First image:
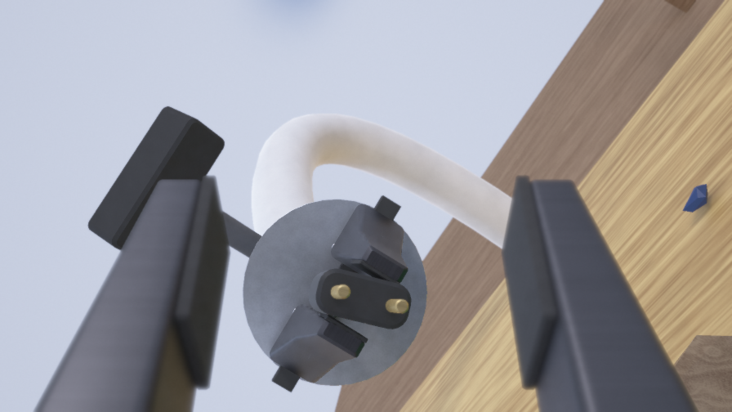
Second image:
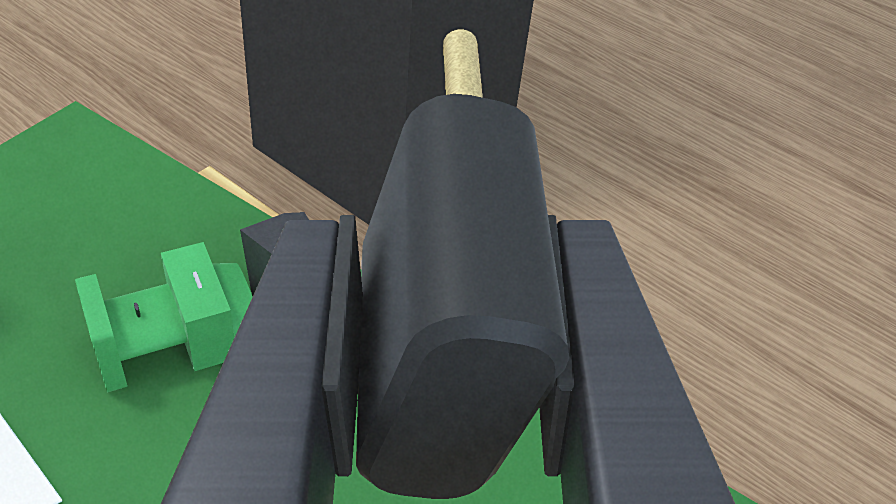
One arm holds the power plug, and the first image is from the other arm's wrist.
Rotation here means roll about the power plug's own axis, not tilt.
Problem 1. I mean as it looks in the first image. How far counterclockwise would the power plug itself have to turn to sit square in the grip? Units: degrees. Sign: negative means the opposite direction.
-17
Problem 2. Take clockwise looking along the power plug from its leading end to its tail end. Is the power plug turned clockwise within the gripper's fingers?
no
